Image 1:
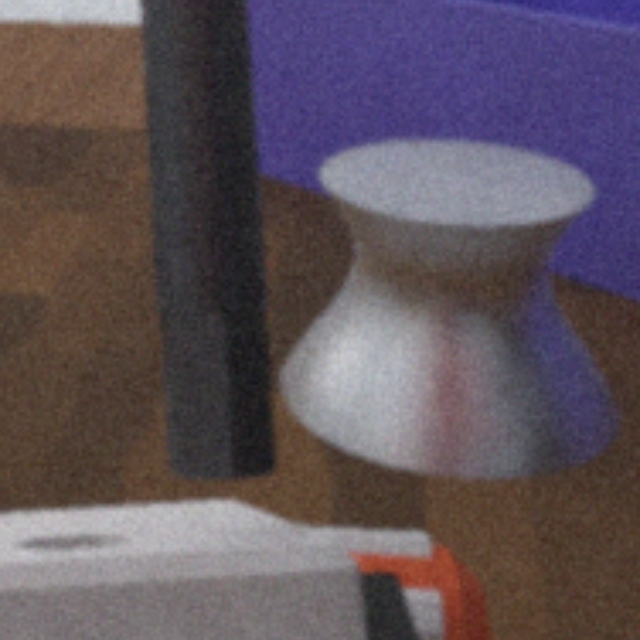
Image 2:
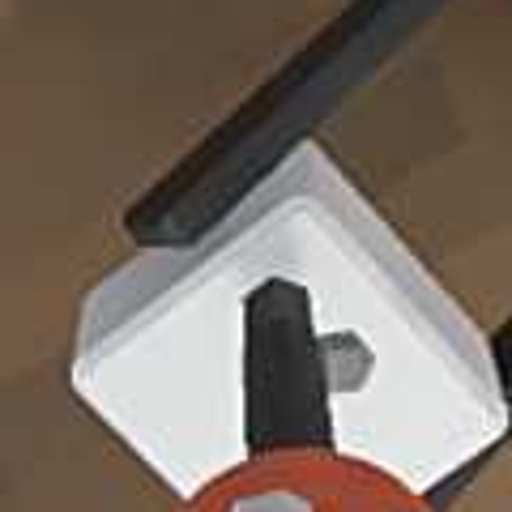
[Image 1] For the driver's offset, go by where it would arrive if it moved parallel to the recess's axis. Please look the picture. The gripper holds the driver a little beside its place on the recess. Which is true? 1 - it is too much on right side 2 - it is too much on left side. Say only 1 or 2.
1
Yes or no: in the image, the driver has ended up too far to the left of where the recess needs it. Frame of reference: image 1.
No
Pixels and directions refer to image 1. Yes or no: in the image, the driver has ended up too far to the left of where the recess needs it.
No
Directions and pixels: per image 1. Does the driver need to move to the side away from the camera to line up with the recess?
No
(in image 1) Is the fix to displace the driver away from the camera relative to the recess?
No
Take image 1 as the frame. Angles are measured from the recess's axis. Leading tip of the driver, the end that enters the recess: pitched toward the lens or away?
Away
